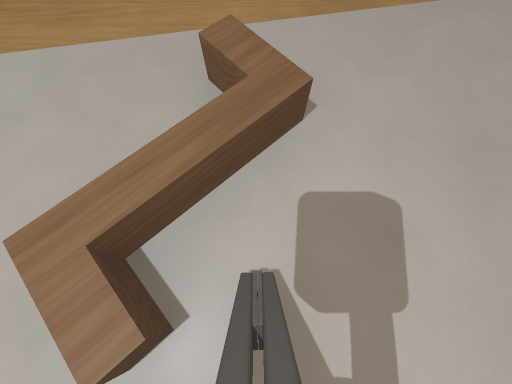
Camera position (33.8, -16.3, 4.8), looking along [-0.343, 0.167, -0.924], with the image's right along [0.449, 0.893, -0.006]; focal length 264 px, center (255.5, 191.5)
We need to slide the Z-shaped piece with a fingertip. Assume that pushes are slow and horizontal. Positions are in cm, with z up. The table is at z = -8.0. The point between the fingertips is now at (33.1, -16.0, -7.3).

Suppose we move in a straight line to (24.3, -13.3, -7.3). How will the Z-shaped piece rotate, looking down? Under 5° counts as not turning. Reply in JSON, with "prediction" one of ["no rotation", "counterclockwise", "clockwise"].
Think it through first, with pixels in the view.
The push goes from (257, 282) to (229, 112).
In the view, it goes mostly up.
The center of mass is at (187, 166). Projected to the push's height, it's at (191, 174).
The push's line passes right of the center of mass.
Pushing up, right of the center of mass, turns it counterclockwise.
Answer: {"prediction": "counterclockwise"}

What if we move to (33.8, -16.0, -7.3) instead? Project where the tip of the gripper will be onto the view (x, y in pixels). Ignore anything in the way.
(265, 298)
